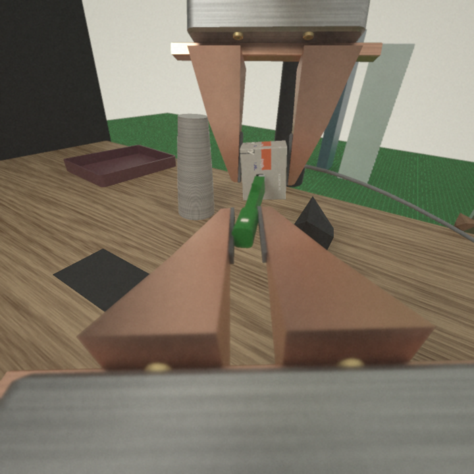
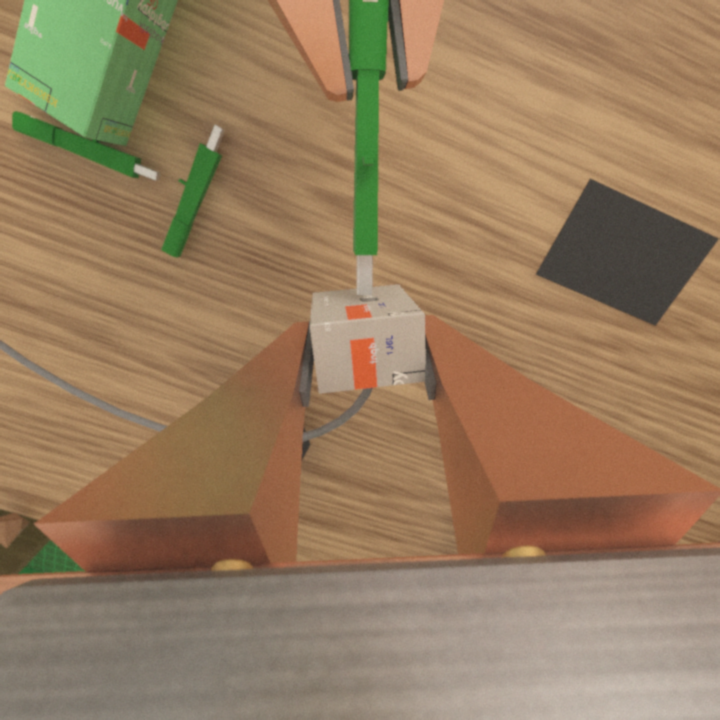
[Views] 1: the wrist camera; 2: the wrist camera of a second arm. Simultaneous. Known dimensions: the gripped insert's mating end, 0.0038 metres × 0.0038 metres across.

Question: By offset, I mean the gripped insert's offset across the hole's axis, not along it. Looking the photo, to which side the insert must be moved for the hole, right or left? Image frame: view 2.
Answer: Right

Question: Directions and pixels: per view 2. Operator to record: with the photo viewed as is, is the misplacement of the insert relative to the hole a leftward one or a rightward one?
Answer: Leftward

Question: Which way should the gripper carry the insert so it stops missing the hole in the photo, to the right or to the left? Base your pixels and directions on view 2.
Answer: It should carry it to the right.

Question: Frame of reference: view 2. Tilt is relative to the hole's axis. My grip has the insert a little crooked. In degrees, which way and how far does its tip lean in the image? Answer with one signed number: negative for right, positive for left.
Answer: 5°
